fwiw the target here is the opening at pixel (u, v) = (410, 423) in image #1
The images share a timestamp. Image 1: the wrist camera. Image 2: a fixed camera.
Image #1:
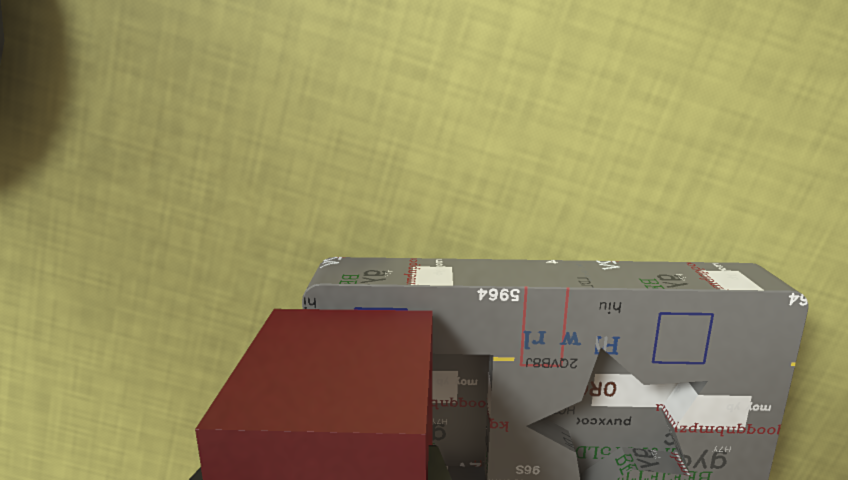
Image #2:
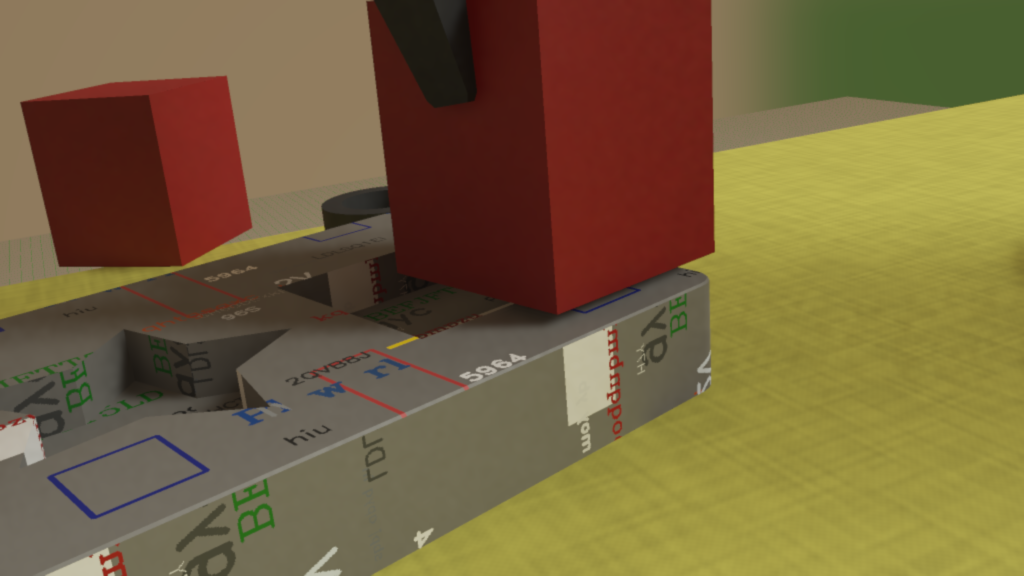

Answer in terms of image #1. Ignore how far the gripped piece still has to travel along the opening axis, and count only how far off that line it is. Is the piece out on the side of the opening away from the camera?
No

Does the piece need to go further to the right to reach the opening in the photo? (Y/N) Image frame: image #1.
Y
